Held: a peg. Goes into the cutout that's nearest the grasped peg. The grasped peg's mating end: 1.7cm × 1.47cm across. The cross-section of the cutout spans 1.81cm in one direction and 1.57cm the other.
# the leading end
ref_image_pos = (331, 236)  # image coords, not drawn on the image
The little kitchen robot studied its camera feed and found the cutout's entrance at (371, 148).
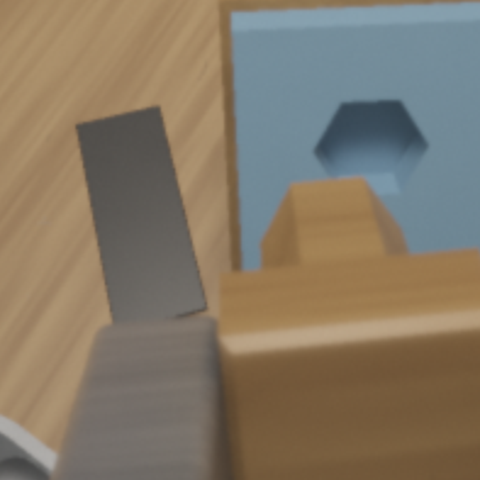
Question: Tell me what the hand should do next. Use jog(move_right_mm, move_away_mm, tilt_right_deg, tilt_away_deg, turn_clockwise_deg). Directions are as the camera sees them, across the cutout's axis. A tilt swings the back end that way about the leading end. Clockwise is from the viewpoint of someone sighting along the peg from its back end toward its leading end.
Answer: jog(8.2, 7.1, 0, 0, 3)
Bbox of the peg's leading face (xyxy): [263, 177, 397, 293]
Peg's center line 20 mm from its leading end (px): (349, 331)
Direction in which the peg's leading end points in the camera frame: [-0.08, -0.28, 0.96]
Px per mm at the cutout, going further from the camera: 6.0
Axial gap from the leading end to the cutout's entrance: 37.0 mm
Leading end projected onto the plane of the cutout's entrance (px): (308, 121)
